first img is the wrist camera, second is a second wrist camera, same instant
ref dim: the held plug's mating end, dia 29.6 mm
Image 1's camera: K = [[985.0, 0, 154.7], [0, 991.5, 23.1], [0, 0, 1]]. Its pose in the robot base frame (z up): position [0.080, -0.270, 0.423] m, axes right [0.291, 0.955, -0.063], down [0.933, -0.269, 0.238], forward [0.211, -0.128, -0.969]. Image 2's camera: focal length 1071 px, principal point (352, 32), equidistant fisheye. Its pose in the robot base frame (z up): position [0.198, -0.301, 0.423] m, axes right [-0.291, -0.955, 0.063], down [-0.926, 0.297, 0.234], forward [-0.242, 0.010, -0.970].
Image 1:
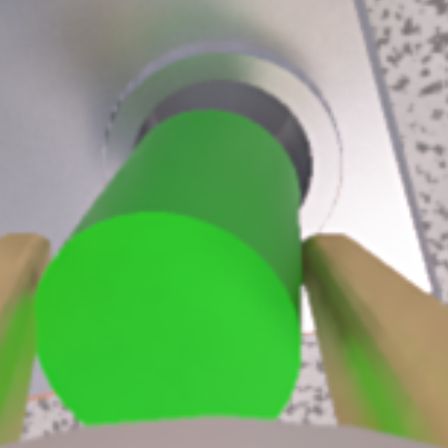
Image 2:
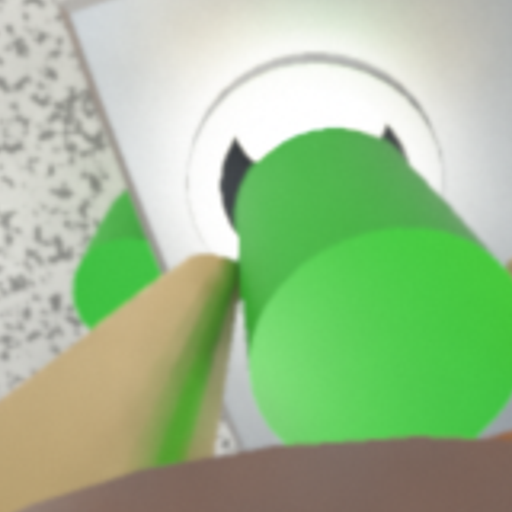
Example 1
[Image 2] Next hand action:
Swing the held plug's tail end 7° left, pivoting on its leading end. Shift the held plug 1.6 mm left. Then slide it straight in.
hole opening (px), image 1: (221, 167)
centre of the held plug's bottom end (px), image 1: (211, 193)
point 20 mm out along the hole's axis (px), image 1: (222, 220)
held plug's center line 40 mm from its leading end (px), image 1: (165, 333)
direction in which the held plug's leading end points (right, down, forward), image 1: [0.19, -0.24, 0.95]
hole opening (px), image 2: (315, 187)
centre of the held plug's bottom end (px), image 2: (329, 214)
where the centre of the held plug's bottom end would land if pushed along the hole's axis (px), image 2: (326, 186)
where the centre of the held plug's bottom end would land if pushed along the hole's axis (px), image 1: (212, 167)
